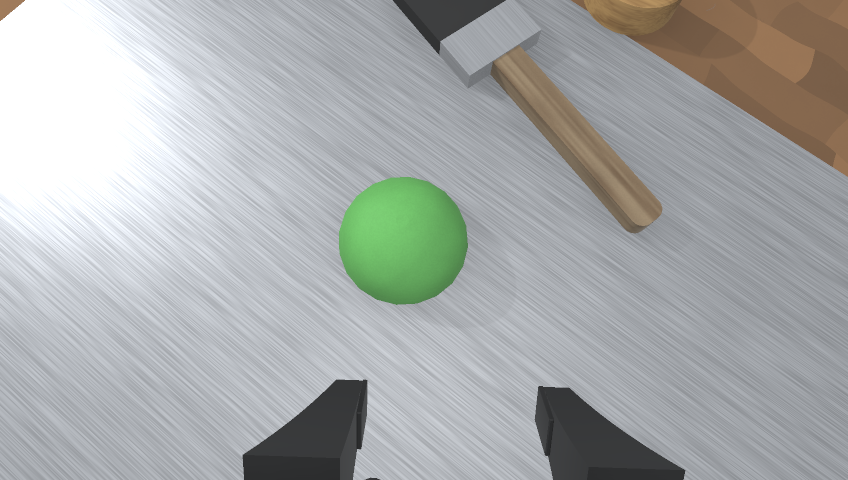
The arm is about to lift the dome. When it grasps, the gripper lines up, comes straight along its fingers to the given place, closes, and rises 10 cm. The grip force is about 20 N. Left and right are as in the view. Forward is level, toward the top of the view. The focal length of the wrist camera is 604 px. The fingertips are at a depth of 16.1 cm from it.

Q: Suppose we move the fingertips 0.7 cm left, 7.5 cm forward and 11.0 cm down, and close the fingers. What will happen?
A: A finger hits the dome on the way in.
